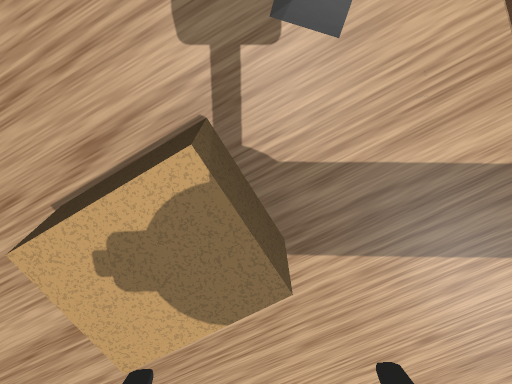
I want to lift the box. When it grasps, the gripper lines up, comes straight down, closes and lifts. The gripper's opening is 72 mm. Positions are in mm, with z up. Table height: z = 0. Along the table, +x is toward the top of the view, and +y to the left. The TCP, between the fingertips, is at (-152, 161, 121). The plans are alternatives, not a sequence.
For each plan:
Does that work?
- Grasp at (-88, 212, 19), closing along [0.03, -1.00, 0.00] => No
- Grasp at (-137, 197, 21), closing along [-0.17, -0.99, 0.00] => No
